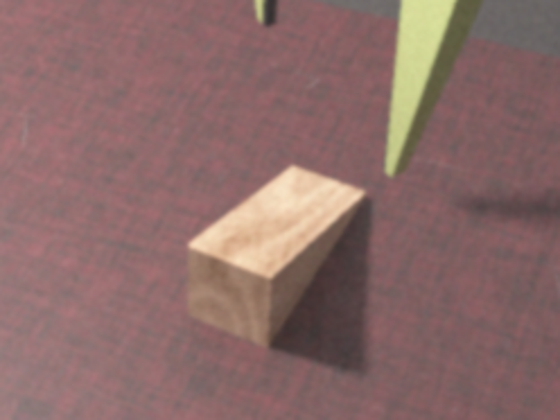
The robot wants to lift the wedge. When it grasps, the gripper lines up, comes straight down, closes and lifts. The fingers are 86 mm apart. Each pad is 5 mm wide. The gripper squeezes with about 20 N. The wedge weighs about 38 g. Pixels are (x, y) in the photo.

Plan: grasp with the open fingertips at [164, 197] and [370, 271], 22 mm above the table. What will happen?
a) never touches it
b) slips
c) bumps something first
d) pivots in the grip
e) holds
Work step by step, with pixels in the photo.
Way in: clear.
The fingers overlap it by 5 mm from their tips.
Width at the pads: 32 mm
Once gripped, the pads press on it head-on.
Weight: about 38 g
Center of mass: [267, 252], 1 mm horizontally from the middle of where it's gripped
The pads can hold that.
Answer: e
